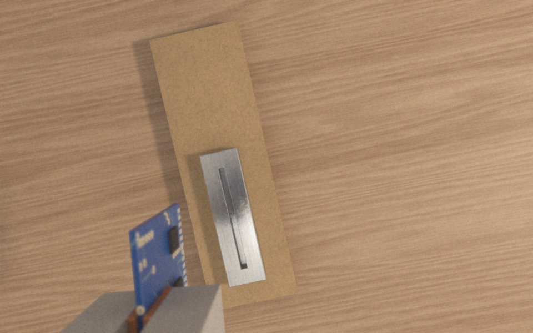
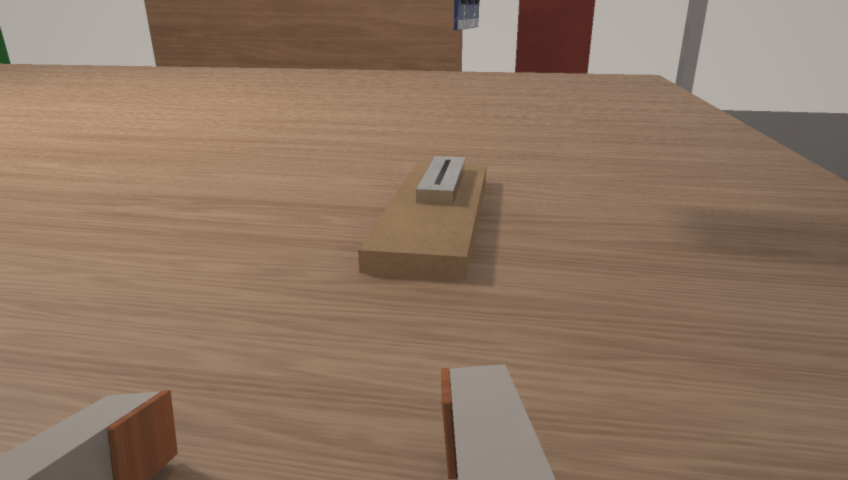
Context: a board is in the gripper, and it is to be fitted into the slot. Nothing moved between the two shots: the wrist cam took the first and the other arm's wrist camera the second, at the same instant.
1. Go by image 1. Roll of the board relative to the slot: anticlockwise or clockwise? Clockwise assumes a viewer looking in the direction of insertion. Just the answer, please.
clockwise
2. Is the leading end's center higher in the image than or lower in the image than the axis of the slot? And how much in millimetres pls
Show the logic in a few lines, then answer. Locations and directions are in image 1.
Leading end at x=183, y=275, slot at x=232, y=218
Gap along the axis ≈ 64.6 mm
Pushed straight in, it lands at x=213, y=233
Its miss has a component of 14.9 px toward the bottom of the picture
Scale that way ≈ 2.32 px/mm
Offset = 14.9 / 2.32 = 6.4 mm
So: 6.4 mm lower
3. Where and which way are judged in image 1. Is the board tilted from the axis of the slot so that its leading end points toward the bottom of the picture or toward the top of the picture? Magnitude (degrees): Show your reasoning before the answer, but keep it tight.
Leading end at x=183, y=275
10 mm back along its center line: x=176, y=285
If it were straight, that would be at x=176, y=285
The difference has a component of 0.0 px toward the bottom of the picture
At about 3.6 px/mm, that's 0.0 / 3.6 = 0.0 mm
Its back end leans asin(0.0 / 10) = 0° that way
So: 0 deg
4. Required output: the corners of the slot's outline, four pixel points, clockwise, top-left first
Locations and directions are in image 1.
x=218, y=168, x=224, y=167, x=247, y=267, x=241, y=269
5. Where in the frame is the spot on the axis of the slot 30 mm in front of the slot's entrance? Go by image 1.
x=225, y=231
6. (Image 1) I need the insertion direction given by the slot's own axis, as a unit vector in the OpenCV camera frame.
[0.02, -0.05, 1.00]
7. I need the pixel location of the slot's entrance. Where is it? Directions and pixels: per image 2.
x=442, y=171
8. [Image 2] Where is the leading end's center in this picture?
x=467, y=28
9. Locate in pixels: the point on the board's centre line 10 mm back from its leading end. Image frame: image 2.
x=467, y=4
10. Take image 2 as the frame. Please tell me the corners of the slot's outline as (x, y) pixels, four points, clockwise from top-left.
x=445, y=159, x=450, y=159, x=439, y=184, x=433, y=184
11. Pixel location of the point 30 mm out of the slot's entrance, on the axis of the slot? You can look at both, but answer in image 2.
x=443, y=108
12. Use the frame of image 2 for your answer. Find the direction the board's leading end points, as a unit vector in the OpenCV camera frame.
[0.00, 0.92, 0.39]
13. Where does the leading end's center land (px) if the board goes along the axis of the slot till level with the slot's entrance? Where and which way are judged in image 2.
x=463, y=169
